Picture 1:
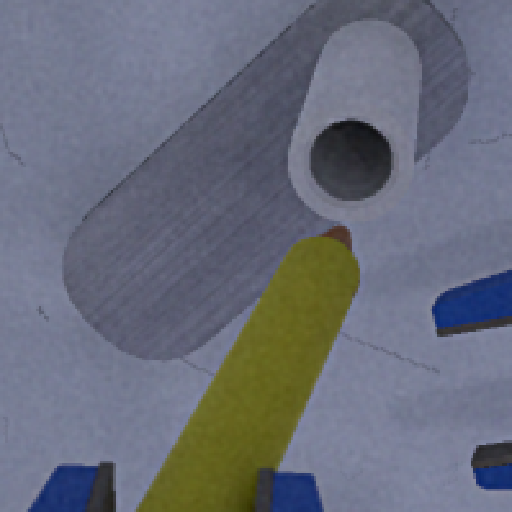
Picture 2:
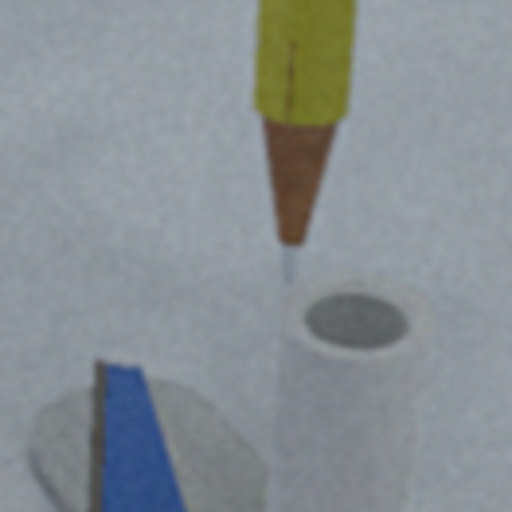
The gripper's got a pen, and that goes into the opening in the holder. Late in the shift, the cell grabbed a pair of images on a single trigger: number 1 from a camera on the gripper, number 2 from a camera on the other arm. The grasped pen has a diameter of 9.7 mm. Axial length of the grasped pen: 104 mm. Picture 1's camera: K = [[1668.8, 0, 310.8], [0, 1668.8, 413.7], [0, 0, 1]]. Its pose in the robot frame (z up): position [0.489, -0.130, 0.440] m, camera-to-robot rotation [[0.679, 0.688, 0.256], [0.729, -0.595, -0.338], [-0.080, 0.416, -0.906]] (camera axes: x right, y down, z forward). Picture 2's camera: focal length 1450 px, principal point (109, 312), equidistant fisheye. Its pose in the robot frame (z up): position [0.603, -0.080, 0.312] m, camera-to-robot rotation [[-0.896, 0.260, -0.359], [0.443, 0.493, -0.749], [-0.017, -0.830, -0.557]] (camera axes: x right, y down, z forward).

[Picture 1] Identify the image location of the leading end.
(346, 224)
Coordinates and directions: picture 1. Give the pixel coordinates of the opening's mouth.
(350, 162)
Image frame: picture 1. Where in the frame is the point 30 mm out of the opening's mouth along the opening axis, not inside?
(335, 235)
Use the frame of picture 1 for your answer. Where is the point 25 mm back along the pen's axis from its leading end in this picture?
(313, 289)
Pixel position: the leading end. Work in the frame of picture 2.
(288, 283)
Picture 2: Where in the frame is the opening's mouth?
(357, 314)
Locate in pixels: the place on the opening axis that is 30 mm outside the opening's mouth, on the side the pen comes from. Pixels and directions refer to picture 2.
(379, 51)
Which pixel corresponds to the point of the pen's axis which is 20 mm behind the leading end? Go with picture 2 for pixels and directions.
(301, 104)
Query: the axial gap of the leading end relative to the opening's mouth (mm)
2 mm
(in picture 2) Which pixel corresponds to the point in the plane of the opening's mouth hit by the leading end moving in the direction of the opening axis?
(286, 302)
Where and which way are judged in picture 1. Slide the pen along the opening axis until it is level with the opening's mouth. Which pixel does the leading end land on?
(347, 218)
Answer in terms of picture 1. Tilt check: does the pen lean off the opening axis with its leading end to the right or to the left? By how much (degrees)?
Right, 6 degrees
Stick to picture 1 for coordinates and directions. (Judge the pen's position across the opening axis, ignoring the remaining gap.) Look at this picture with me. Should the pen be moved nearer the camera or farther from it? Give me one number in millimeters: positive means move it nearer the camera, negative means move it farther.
+8 mm
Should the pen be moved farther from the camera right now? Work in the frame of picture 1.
No
